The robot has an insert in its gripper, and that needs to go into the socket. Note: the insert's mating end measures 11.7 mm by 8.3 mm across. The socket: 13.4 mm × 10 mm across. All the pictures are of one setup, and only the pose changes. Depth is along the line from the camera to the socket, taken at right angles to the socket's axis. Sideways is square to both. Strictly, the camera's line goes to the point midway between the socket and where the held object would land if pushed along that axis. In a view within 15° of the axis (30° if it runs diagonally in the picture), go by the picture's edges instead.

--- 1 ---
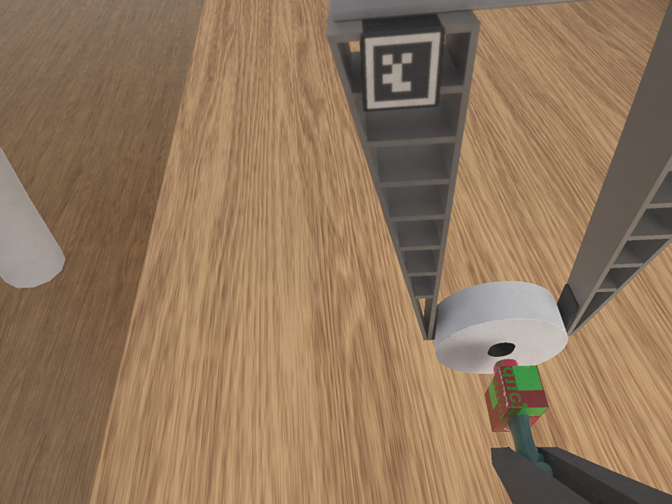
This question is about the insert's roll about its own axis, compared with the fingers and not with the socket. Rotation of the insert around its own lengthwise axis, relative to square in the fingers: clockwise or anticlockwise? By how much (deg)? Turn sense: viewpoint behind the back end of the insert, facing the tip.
0 degrees
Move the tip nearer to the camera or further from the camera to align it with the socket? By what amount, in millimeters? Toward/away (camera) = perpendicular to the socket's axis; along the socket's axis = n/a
0 mm
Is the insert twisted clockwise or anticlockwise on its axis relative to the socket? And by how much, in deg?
0 degrees
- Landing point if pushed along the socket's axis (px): [501, 349]
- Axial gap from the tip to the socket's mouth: 6 mm

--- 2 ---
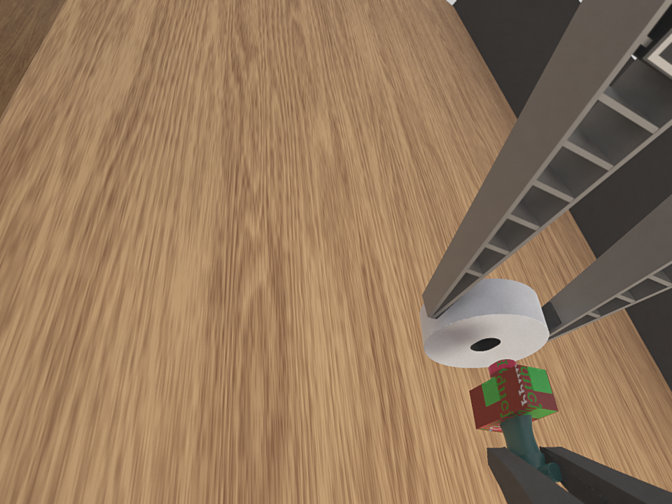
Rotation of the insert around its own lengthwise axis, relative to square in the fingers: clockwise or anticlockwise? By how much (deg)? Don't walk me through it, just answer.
26 degrees clockwise
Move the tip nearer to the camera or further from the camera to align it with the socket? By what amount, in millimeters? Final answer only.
5 mm further
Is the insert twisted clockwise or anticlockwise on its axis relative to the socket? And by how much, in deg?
6 degrees anticlockwise
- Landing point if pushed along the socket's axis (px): [495, 337]
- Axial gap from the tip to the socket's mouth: 12 mm

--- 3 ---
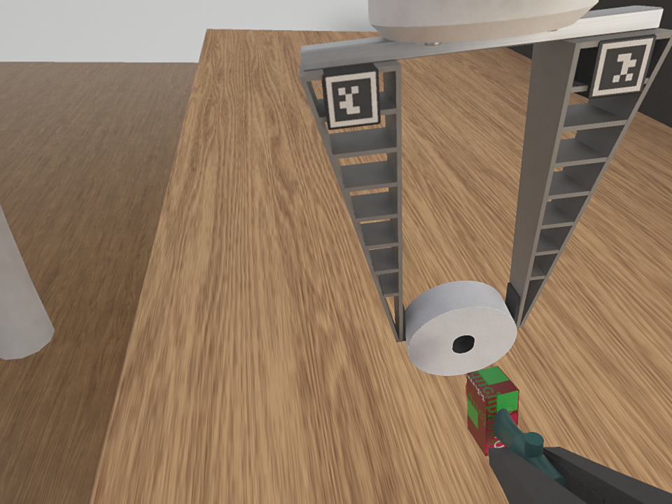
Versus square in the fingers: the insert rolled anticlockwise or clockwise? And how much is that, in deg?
4 degrees anticlockwise
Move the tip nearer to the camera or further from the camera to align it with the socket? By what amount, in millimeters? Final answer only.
3 mm further
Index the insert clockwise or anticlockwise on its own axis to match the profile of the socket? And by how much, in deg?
0 degrees
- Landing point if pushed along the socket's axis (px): [458, 342]
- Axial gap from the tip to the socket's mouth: 23 mm

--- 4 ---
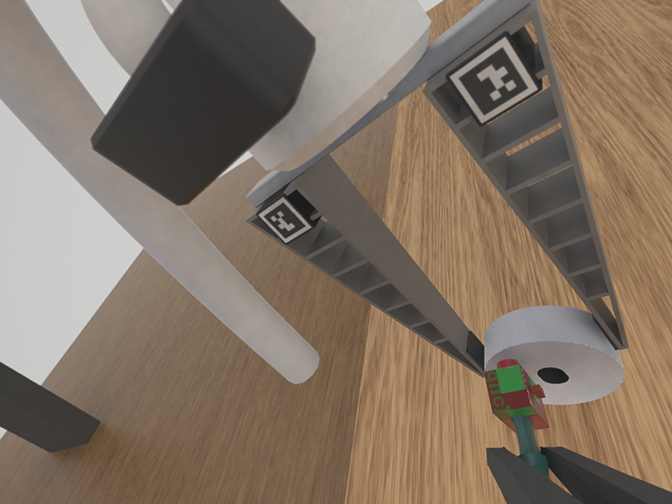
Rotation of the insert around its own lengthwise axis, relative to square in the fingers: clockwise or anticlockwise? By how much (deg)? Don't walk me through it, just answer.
28 degrees anticlockwise
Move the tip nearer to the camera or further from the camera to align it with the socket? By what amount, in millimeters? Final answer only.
13 mm further
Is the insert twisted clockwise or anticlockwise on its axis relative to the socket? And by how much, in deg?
12 degrees clockwise
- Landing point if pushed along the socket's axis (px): [508, 357]
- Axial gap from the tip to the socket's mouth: 3 mm

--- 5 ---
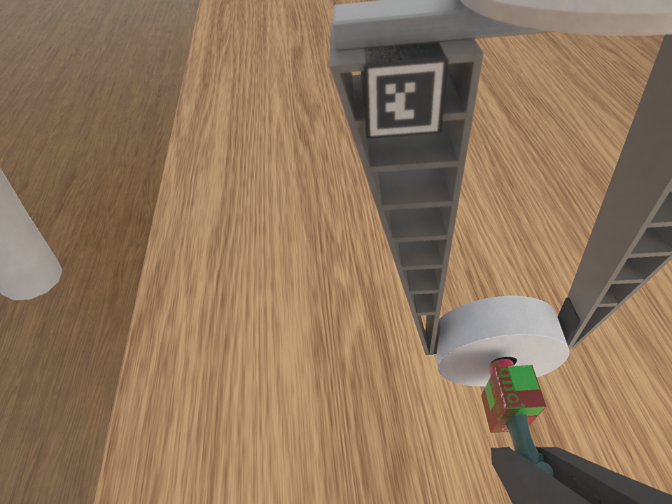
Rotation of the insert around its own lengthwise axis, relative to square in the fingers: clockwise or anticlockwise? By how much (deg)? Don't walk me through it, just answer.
0 degrees
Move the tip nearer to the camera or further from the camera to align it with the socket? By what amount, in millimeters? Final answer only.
4 mm further
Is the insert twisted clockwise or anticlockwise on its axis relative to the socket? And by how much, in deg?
0 degrees
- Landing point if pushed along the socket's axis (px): [499, 360]
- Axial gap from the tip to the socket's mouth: 2 mm

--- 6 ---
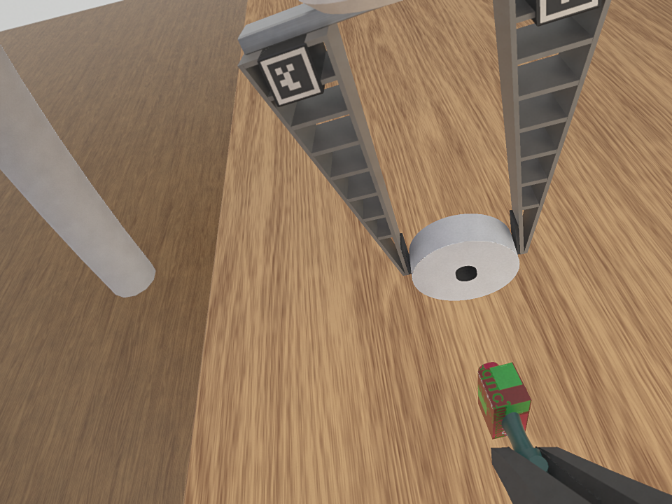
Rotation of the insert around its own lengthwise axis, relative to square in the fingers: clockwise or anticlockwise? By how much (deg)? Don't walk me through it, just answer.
9 degrees anticlockwise
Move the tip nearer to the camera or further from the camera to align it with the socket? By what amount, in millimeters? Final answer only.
7 mm further
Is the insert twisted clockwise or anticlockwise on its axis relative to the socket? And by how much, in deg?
6 degrees clockwise
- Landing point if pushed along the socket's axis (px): [465, 265]
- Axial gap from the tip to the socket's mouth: 51 mm
